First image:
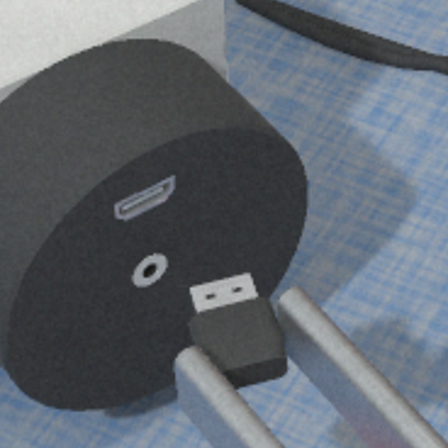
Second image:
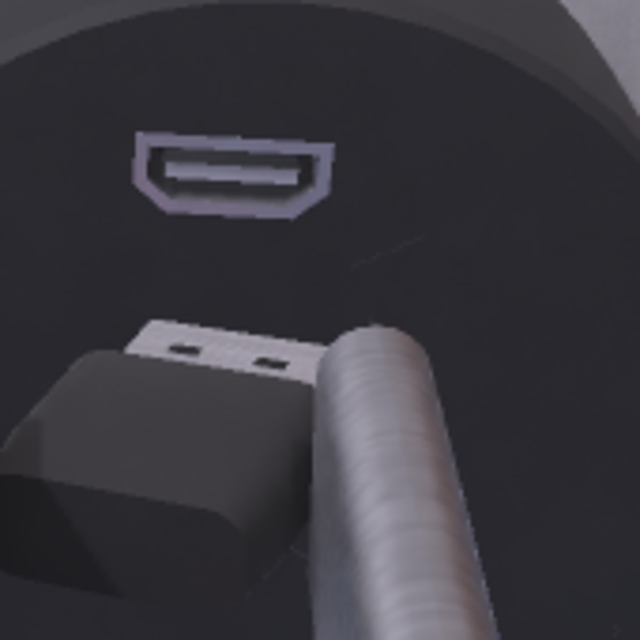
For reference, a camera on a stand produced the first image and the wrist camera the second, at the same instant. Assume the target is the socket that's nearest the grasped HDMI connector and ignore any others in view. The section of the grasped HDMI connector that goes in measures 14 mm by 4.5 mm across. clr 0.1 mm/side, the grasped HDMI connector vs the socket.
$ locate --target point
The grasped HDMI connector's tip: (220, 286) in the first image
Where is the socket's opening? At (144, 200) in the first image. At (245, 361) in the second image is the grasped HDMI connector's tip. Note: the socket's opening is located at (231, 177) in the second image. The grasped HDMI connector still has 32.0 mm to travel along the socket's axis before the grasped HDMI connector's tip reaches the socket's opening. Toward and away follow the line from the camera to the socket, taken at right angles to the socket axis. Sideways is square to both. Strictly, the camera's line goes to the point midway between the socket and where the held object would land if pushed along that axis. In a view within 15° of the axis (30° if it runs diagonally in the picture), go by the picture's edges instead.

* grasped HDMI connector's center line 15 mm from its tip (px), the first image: (236, 334)
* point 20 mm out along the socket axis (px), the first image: (191, 251)
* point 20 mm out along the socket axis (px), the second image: (241, 277)
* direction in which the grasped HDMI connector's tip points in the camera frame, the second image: [0.34, -0.41, 0.84]
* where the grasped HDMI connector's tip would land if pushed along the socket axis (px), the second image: (230, 187)
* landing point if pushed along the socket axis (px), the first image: (144, 203)

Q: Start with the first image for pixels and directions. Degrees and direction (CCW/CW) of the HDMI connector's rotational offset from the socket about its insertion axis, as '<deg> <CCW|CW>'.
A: 4 CCW

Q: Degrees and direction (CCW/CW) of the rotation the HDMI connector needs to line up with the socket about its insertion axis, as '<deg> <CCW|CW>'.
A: 4 CW

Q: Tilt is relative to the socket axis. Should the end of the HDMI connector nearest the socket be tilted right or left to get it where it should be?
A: left

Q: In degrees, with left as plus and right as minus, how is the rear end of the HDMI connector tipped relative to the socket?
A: +18°

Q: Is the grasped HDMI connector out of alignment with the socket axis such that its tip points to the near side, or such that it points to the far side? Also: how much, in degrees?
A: 9° to the far side

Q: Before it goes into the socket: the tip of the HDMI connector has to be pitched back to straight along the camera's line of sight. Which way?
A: Toward the lens

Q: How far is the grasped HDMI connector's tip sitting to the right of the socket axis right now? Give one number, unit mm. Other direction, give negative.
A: -0.5

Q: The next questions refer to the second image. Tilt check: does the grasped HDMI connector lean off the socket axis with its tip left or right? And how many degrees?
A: 20° right

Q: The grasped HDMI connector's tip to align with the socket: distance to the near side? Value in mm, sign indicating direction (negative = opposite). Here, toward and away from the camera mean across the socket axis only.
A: 0.9

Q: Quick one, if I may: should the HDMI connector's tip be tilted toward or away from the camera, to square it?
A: Toward
